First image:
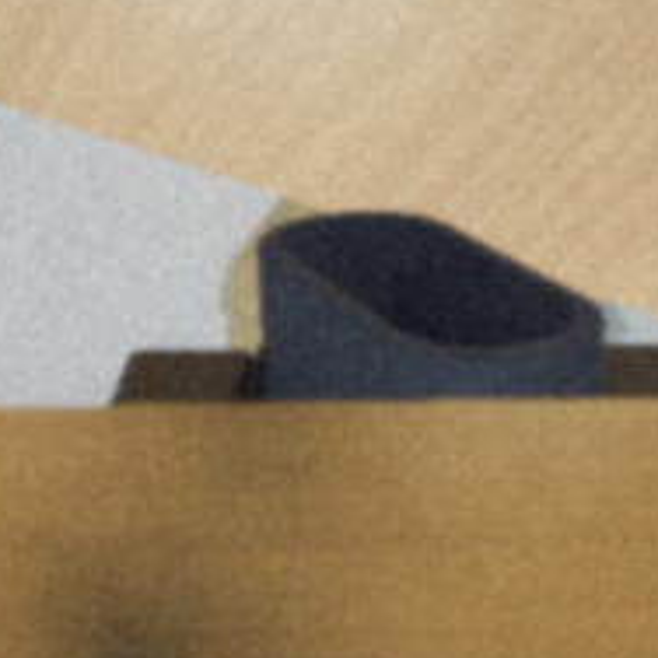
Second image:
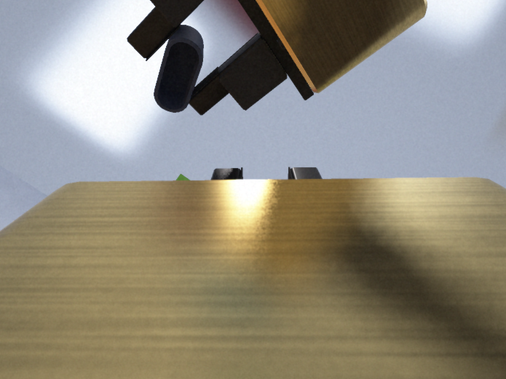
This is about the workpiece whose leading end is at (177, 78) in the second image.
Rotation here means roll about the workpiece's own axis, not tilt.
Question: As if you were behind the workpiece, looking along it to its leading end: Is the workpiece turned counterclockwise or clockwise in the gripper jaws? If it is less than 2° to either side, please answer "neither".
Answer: clockwise
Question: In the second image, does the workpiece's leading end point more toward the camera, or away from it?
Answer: toward
